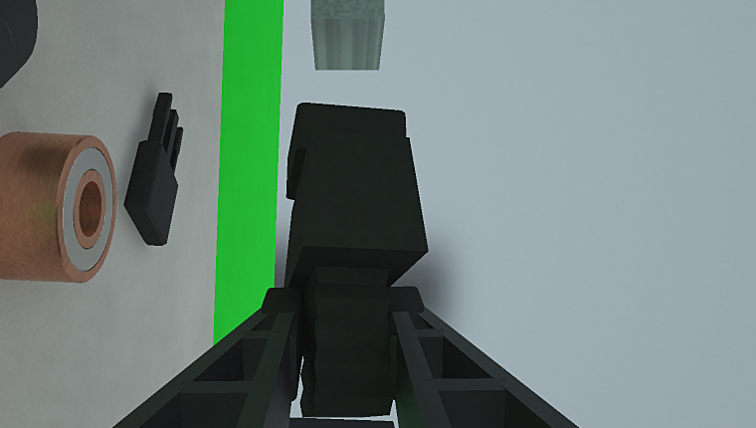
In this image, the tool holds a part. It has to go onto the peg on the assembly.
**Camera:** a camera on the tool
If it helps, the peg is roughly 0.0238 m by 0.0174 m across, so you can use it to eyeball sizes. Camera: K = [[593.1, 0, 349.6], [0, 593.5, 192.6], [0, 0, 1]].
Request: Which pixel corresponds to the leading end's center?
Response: (342,137)
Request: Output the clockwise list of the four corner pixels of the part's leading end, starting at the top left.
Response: (297,101), (407,110), (377,165), (287,159)
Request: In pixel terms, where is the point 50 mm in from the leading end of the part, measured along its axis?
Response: (342,346)
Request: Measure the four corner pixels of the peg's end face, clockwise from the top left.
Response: (310,19), (384,19), (379,70), (315,70)
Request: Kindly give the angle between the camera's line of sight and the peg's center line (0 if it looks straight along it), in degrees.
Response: 58 degrees
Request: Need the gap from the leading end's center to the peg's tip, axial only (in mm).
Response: 24.0 mm
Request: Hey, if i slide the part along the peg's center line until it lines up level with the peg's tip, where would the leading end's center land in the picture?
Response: (341,50)
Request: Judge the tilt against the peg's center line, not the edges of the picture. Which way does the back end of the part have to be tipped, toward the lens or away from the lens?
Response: Away from the lens
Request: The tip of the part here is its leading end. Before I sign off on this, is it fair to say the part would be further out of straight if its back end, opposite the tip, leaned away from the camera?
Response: No
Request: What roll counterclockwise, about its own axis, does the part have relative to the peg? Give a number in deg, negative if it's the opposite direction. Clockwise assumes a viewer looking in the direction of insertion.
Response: -9
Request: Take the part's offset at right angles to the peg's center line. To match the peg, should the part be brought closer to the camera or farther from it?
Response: Closer
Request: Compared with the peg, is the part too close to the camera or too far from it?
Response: Too far
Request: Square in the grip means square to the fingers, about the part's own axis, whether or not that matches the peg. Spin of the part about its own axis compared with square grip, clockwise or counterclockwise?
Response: Clockwise
